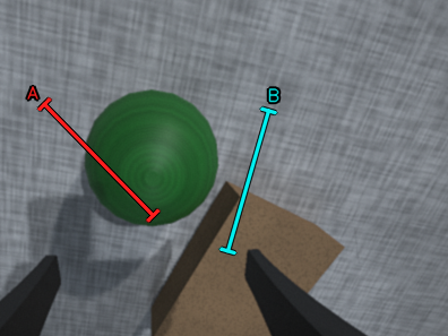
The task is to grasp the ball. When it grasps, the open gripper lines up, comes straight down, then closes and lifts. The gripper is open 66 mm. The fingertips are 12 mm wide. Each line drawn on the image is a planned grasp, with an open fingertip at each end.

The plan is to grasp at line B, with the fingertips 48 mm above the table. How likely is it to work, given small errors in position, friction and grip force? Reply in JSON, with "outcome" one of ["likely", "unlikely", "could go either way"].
{"outcome": "unlikely"}
